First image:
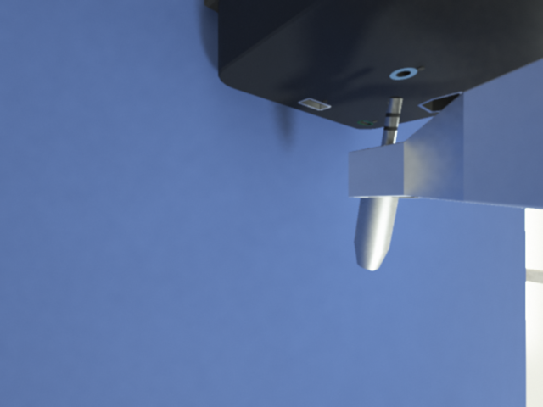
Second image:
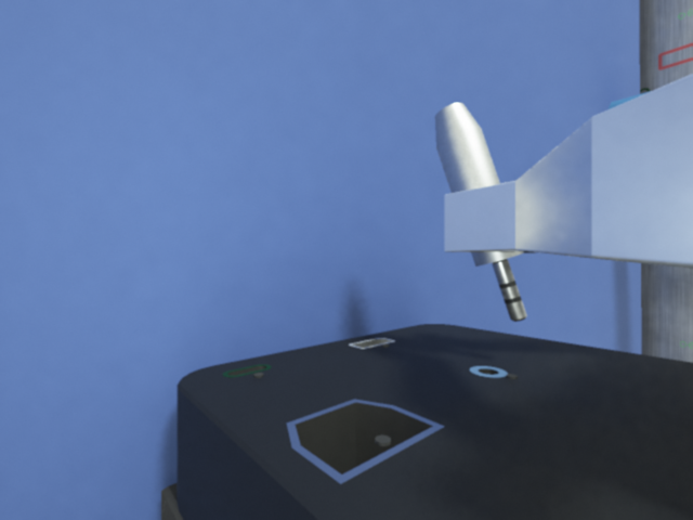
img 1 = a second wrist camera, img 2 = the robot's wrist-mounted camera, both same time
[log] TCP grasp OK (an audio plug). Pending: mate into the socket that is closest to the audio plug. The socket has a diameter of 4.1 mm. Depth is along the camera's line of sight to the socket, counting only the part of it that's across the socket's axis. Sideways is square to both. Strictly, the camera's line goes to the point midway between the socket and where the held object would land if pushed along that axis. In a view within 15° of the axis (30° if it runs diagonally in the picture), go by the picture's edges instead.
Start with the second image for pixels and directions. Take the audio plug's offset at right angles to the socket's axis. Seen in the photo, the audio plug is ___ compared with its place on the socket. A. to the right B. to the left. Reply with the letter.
A
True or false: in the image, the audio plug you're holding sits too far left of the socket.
False
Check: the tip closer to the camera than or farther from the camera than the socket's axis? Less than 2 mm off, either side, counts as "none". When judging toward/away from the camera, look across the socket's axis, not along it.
farther
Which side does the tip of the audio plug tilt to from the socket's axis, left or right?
right
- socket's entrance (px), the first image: [403, 73]
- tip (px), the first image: [395, 96]
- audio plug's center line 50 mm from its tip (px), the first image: [368, 263]
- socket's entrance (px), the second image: [488, 371]
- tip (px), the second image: [519, 319]
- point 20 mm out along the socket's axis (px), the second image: [488, 275]
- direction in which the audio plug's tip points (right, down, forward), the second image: [0.29, 0.95, -0.08]
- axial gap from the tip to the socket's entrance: 10.0 mm
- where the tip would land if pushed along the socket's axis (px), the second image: [519, 364]
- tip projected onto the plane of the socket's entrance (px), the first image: [395, 59]
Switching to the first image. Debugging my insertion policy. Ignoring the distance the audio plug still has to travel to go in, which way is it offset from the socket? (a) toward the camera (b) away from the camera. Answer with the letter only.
a
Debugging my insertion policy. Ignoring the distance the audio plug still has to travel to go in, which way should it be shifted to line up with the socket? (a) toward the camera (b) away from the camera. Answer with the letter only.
b
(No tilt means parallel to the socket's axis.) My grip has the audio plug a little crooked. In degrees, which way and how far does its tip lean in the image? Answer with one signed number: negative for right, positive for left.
-10°
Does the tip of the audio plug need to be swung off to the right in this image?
No.
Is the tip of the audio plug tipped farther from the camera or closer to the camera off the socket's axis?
closer
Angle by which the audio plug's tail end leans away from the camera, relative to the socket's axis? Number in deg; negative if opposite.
+15
